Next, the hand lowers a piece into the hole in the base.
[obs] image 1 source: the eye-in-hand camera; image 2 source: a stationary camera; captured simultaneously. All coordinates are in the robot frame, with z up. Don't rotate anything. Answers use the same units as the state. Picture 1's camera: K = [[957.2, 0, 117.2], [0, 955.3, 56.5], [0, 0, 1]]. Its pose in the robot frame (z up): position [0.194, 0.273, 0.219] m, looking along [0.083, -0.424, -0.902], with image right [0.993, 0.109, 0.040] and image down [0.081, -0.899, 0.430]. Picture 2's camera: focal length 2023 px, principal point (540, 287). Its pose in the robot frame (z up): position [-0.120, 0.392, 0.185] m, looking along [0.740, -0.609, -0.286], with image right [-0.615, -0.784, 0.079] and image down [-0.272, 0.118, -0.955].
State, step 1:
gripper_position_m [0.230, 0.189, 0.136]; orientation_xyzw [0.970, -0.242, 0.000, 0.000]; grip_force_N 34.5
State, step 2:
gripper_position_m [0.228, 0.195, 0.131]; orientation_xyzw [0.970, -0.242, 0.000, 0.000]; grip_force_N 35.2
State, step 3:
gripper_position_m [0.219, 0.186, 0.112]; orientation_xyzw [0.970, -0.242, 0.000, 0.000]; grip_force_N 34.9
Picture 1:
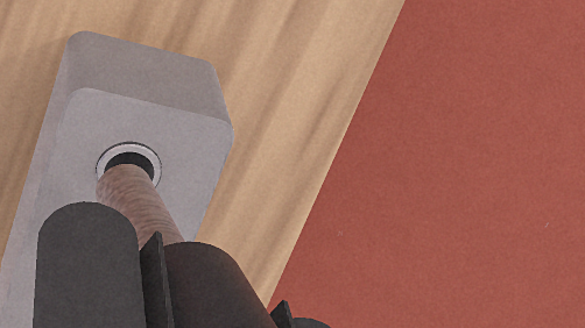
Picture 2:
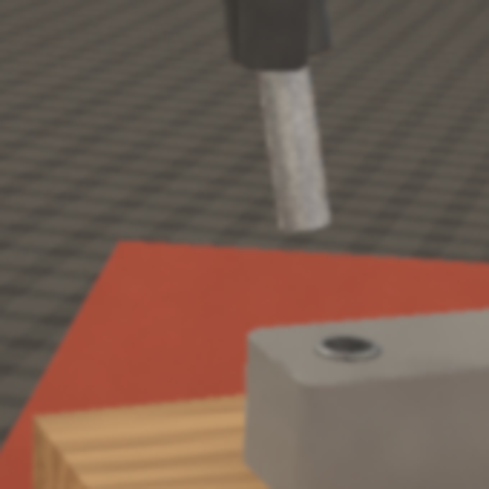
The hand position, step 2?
[0.228, 0.195, 0.131]

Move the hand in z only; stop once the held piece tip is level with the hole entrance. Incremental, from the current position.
[0.000, 0.000, -0.028]

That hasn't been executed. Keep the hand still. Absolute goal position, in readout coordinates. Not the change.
[0.219, 0.186, 0.112]
